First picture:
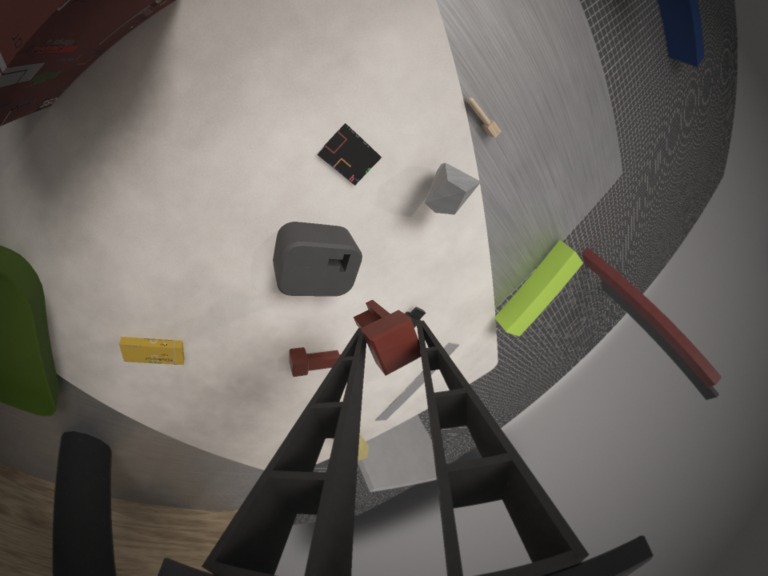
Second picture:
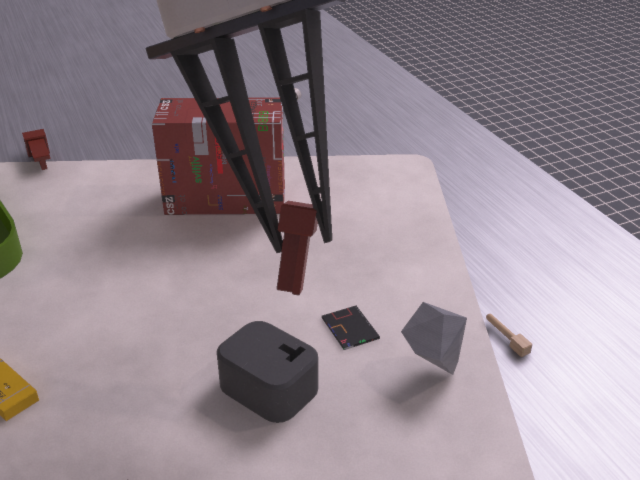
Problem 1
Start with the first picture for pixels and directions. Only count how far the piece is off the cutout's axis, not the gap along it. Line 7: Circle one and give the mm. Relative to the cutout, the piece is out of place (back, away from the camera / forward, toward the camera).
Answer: Back, away from the camera, 3 mm
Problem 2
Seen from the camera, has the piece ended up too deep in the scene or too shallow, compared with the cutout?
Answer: Too deep
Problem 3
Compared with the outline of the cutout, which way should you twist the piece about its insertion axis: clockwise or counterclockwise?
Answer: Twist it clockwise.
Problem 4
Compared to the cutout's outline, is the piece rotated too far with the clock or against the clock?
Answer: against
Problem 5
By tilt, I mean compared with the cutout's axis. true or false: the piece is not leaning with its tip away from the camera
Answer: false
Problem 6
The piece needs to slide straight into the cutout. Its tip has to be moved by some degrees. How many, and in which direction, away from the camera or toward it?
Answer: 26.4 degrees, toward the camera.
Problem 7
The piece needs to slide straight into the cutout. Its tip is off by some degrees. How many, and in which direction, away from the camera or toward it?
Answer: 26.4 degrees, away from the camera.
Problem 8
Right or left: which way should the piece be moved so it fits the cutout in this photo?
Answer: left
